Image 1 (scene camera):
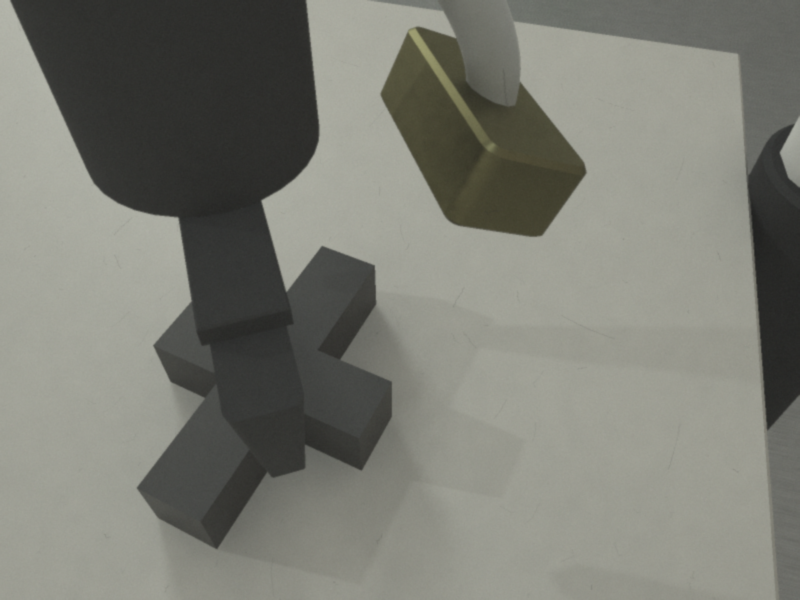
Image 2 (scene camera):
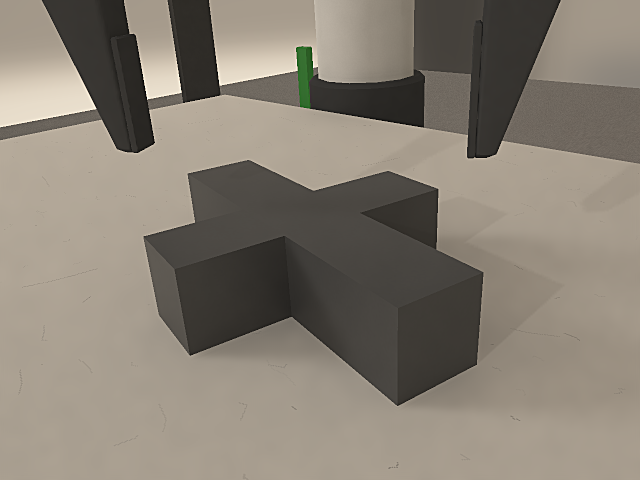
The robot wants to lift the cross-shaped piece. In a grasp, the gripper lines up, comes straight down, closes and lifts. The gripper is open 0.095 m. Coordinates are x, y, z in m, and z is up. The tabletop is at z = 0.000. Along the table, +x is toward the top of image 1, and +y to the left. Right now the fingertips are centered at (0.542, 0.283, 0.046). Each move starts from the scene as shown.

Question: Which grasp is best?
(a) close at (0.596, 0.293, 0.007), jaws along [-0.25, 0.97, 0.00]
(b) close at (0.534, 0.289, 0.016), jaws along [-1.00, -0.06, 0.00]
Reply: (b)
